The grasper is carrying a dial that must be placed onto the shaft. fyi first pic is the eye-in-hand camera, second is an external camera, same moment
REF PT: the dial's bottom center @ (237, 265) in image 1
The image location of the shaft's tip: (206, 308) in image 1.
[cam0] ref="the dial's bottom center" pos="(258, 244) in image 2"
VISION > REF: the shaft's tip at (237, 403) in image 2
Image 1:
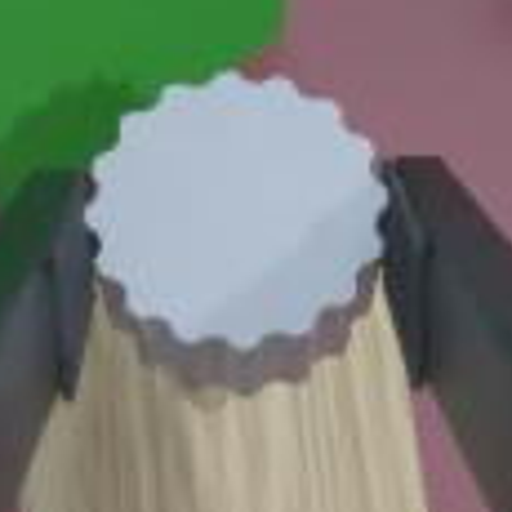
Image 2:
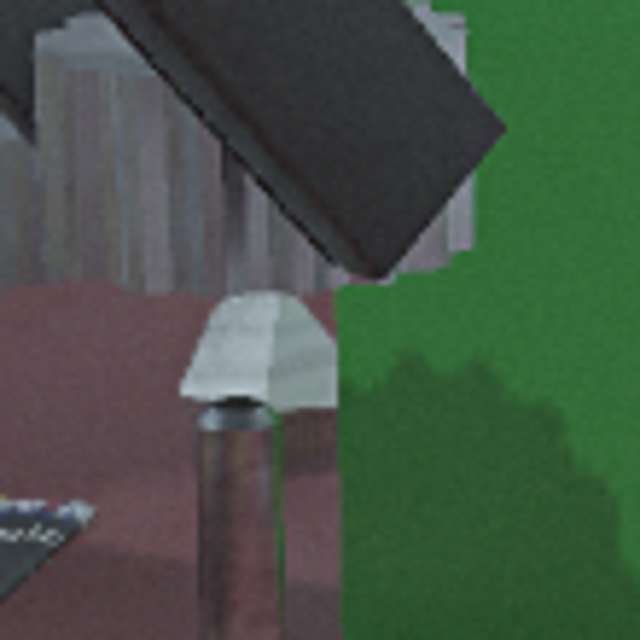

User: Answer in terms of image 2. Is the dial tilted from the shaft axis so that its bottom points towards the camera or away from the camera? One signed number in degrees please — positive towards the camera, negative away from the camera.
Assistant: 0.7
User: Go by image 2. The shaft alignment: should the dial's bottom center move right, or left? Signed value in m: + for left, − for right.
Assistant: 0.002
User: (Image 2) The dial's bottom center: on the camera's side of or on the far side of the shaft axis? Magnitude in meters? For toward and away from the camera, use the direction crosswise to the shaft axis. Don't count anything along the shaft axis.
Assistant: 0.003 m to the camera's side
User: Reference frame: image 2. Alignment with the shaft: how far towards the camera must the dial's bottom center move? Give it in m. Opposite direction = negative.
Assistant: -0.003
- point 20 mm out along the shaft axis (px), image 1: (204, 232)
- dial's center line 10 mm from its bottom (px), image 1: (236, 225)
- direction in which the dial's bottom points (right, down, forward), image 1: [0.04, 0.32, 0.95]
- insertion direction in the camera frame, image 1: [0.02, 0.33, 0.95]
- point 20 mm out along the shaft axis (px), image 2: (231, 117)
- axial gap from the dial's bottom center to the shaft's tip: 0.012 m
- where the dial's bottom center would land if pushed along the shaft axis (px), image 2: (262, 415)
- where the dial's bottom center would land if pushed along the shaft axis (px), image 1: (237, 308)
